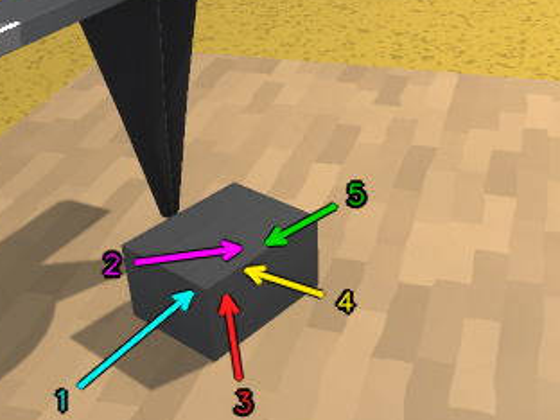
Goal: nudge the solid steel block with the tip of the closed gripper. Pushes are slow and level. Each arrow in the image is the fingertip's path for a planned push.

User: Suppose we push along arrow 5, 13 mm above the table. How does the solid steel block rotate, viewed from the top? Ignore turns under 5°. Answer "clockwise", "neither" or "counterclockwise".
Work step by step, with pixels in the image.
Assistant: The push goes from [334, 206] to [268, 242].
In the image, it goes mostly left.
The center of mass is at [225, 266].
The push's line passes through the center of mass.
Pushing left, through the center of mass, slides it with almost no turn.
Answer: neither
